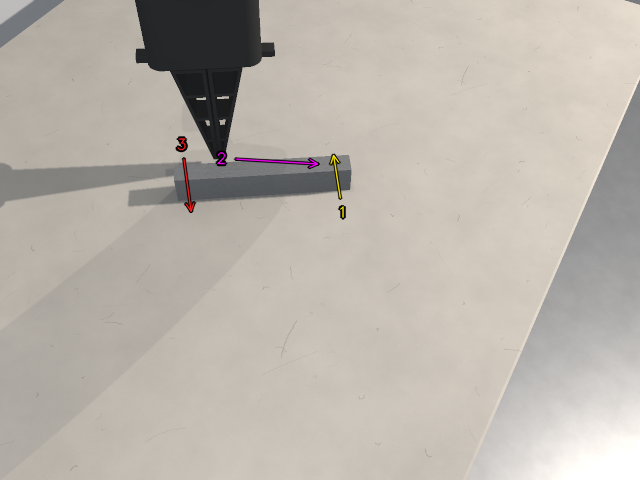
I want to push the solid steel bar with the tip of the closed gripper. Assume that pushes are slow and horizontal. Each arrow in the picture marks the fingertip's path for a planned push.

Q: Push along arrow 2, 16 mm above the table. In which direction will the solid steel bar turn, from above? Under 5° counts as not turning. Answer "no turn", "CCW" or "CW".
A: no turn

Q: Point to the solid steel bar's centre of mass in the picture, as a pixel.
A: [263, 177]
